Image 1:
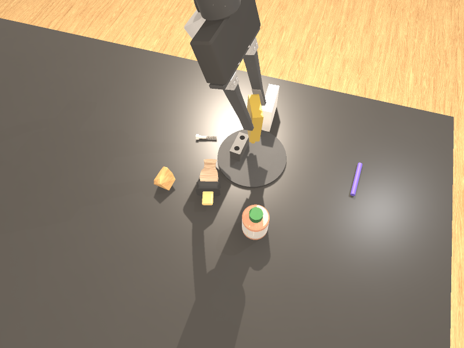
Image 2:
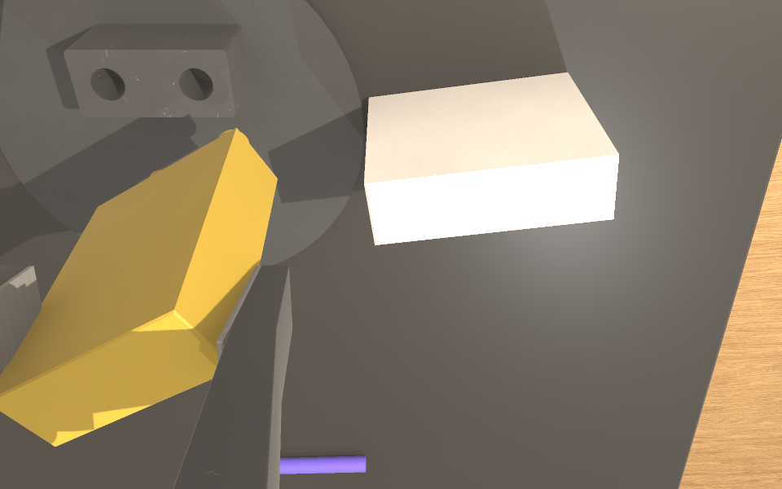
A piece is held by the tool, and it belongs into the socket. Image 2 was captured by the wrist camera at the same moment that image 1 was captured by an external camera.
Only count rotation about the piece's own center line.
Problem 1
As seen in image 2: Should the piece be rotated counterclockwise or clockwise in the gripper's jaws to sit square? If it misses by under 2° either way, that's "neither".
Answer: clockwise

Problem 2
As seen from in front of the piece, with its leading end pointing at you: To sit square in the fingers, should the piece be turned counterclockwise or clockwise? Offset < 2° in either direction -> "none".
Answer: counterclockwise

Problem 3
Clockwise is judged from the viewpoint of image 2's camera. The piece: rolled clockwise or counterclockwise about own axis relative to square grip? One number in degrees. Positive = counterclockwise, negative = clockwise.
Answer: 30

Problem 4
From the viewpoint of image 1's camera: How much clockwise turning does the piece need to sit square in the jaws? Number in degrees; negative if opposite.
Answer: 30
